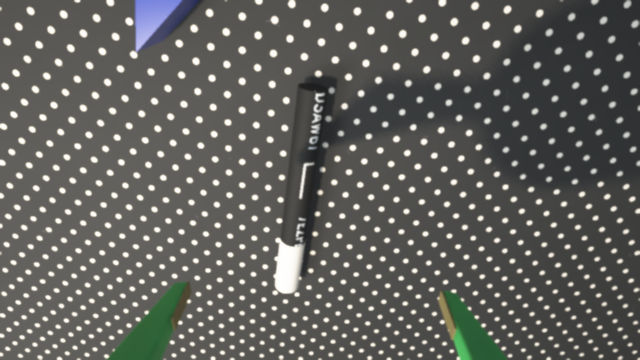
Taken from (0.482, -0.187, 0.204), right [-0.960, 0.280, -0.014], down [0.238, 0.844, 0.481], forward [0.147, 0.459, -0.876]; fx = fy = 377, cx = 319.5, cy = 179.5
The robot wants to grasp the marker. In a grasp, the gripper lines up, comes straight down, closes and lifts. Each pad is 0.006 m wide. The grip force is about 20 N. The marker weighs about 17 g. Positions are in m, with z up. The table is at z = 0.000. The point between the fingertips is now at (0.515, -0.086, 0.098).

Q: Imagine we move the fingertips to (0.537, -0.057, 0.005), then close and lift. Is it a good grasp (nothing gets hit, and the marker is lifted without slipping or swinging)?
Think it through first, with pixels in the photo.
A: Open fingertips: (224, 220) and (373, 225)
Their height above the table: 0.005 m
Way in: clear.
The fingers overlap it by 0.011 m from their tips.
Width at the pads: 0.015 m
Once gripped, the pads press on it head-on.
Weight: about 17 g
Center of mass: (298, 200), 0.018 m horizontally from the middle of where it's gripped
The pads can hold that.
Answer: Yes.
